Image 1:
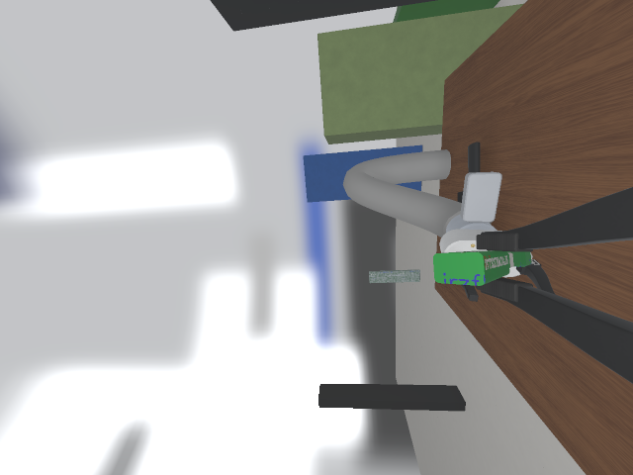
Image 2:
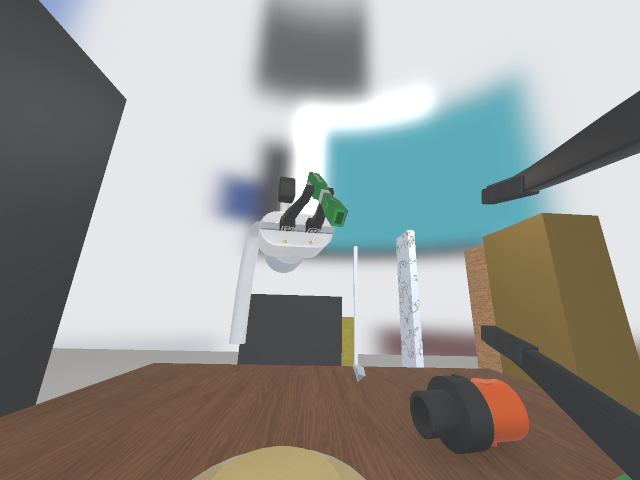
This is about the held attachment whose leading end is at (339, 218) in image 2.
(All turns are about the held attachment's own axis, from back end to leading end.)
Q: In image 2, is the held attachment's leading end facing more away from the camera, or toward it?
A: toward
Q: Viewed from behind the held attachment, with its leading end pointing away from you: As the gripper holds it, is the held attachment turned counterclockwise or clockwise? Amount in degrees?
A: counterclockwise, 4°
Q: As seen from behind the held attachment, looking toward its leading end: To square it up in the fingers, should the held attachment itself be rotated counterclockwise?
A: no
